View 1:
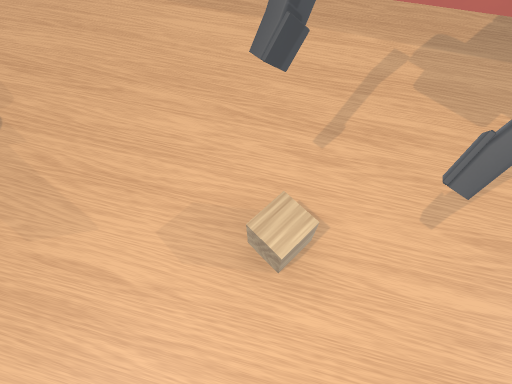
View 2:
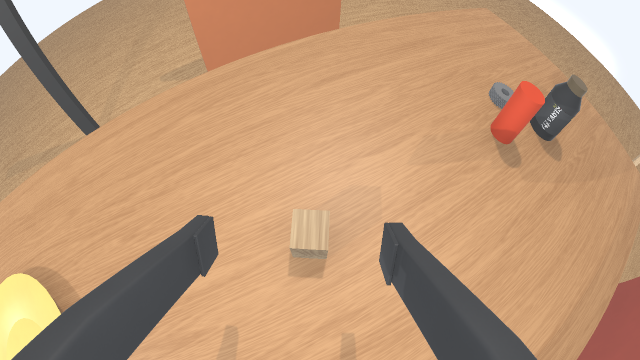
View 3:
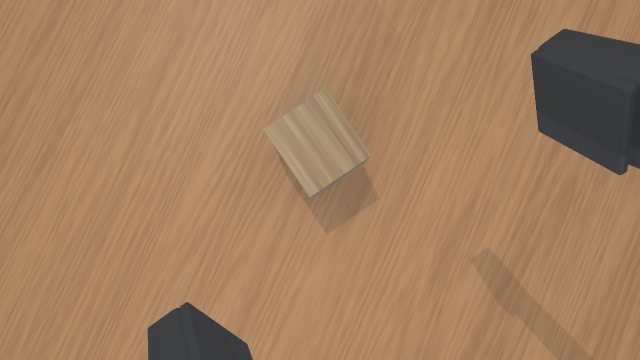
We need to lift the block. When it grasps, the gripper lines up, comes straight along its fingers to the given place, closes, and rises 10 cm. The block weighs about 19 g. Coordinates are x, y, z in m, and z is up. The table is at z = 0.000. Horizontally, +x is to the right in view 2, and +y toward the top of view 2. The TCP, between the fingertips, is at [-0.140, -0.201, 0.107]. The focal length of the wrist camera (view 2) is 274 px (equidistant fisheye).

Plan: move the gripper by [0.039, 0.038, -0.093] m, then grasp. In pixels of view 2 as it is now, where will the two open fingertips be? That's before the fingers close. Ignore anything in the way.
[302, 224] and [397, 226]

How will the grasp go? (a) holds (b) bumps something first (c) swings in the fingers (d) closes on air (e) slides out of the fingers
b

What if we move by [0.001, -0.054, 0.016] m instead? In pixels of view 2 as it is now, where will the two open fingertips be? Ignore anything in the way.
[196, 344] and [398, 355]

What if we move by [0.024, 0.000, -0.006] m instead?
[263, 241] and [421, 243]
